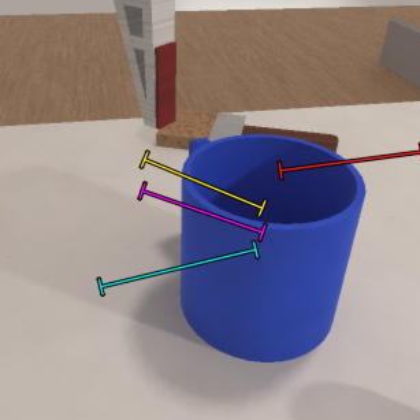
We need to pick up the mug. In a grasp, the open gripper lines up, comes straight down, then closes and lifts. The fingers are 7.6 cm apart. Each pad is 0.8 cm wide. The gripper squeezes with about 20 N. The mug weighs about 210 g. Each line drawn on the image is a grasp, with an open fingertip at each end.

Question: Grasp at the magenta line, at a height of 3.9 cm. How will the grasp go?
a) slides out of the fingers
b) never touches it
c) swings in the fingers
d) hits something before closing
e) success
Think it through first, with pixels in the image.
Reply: Open fingertips: (142, 190) and (262, 232)
Way in: clear.
The fingers overlap it by 4.1 cm from their tips.
Width at the pads: 0.4 cm
Once gripped, the pads press on it about 10° from head-on.
Weight: about 210 g
Center of mass: (255, 245), 3.4 cm horizontally from the middle of where it's gripped
The pads can hold that.
Answer: e
